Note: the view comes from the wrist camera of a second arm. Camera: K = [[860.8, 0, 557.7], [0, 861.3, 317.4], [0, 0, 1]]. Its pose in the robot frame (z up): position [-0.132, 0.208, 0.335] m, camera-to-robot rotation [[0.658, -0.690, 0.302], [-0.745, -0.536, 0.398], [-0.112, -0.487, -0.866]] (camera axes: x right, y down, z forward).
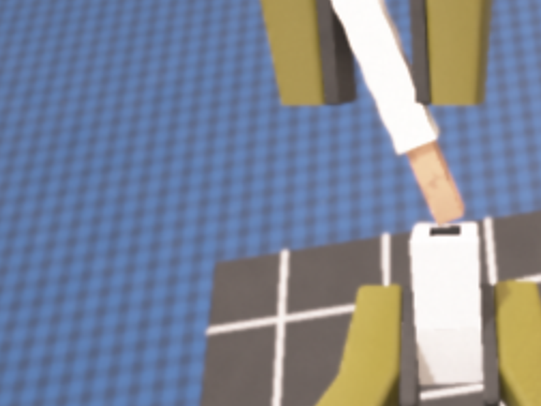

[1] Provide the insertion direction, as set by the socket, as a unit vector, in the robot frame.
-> [-0.56, -0.40, -0.72]
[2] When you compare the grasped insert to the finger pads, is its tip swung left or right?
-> right
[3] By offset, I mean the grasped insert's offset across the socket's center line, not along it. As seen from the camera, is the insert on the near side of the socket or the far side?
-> far
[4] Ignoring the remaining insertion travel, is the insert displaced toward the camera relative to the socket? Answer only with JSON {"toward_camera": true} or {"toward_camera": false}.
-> {"toward_camera": false}
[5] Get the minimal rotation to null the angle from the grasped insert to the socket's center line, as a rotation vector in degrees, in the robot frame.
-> [8, 13, -14]
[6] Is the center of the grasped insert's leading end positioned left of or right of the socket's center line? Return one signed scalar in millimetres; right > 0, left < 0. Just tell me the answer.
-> +1
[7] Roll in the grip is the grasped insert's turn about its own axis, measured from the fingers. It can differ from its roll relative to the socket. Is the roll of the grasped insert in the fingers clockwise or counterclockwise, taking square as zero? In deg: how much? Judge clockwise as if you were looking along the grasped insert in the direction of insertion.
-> 10 degrees counterclockwise
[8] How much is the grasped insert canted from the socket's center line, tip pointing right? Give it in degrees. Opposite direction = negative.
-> +20
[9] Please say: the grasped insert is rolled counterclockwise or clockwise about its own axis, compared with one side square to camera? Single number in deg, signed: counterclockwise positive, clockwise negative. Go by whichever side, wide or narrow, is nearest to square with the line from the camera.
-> -7
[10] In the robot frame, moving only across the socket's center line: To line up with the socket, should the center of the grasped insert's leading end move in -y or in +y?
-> -y
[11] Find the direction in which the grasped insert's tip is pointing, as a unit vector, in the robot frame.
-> [-0.28, -0.61, -0.74]
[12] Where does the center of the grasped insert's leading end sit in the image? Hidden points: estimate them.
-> (451, 216)
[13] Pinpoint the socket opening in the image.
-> (445, 231)
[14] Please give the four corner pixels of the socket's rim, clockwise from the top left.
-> (429, 226), (461, 225), (461, 236), (427, 237)
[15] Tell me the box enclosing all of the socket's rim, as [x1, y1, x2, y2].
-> [427, 225, 461, 237]
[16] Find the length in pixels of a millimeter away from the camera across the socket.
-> 1.2
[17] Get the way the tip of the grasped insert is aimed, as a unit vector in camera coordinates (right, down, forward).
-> [0.35, 0.88, 0.32]
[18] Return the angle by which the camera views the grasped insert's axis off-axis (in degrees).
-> 80
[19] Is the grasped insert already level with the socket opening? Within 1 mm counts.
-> yes
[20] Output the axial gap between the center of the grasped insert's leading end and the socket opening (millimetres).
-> 1
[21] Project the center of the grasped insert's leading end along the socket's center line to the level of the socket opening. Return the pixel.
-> (451, 222)
